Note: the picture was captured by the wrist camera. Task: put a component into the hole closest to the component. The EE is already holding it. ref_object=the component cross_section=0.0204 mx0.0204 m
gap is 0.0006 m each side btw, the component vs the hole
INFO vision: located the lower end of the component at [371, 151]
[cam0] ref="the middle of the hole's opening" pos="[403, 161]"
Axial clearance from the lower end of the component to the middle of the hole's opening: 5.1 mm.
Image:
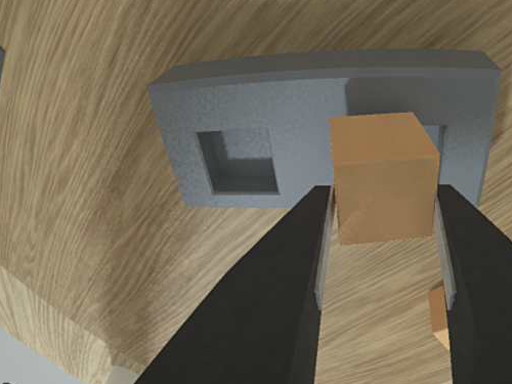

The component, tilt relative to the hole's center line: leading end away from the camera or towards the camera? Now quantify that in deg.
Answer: Away, 3 degrees
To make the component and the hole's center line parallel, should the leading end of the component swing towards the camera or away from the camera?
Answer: Towards
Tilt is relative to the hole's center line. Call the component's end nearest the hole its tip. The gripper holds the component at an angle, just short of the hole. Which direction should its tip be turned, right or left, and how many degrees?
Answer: Right, 8 degrees
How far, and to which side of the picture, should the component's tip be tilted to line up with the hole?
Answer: 8° to the right
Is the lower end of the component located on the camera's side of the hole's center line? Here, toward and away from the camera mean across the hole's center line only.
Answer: Yes
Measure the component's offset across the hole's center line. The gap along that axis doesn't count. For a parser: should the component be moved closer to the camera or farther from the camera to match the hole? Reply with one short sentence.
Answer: It should be moved farther from the camera.
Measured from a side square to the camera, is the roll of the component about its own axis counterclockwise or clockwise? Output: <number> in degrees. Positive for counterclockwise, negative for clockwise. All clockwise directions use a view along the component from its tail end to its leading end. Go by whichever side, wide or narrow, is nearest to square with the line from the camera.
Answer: -14
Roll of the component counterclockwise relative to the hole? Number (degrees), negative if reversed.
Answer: 0
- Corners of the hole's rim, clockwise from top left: [363, 126], [445, 126], [438, 192], [365, 192]
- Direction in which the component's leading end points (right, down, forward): [-0.06, -0.52, 0.85]
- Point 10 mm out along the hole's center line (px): [406, 182]
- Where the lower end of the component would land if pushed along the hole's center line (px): [371, 141]
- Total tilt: 9 degrees
